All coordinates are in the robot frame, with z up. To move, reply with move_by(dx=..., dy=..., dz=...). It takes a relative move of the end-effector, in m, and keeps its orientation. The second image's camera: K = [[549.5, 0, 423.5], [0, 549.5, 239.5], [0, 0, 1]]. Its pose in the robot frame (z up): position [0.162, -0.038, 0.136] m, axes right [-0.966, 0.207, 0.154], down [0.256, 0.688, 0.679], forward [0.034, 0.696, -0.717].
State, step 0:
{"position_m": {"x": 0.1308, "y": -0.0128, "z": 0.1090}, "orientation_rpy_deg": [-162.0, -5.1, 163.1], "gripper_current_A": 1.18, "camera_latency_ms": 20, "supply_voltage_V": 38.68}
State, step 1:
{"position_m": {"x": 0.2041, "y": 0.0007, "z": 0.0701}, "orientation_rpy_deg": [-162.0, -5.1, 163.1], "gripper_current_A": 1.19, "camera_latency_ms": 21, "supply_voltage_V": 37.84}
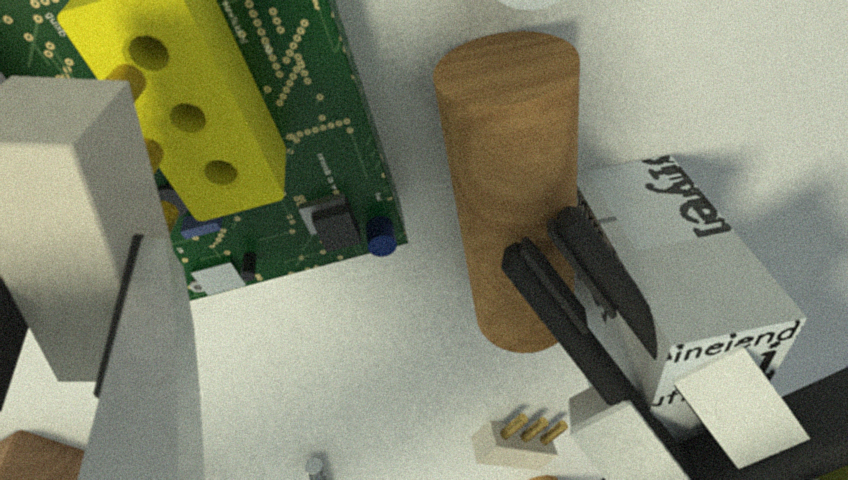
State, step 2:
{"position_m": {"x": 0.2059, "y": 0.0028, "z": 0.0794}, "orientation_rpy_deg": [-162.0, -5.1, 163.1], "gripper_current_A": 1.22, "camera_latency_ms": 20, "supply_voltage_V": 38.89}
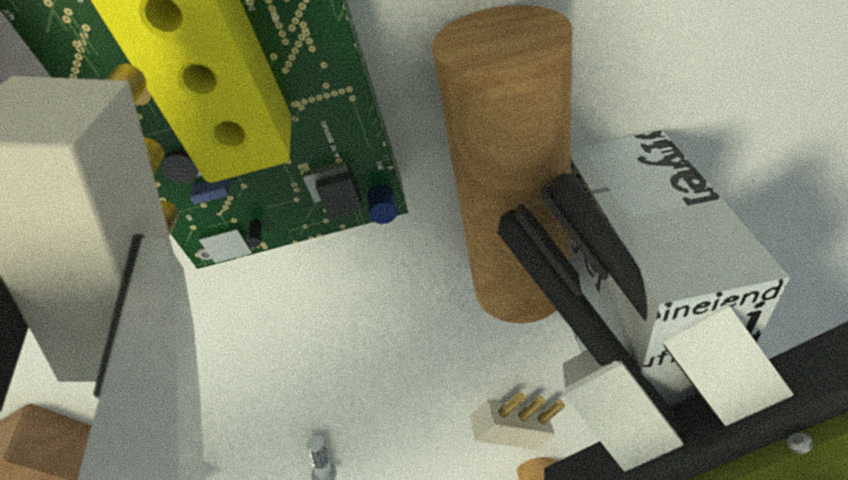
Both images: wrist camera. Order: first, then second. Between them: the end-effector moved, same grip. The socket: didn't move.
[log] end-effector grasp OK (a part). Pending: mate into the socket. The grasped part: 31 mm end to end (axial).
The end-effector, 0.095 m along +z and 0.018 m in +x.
move_by(dx=0.0180, dy=0.0000, dz=0.0950)
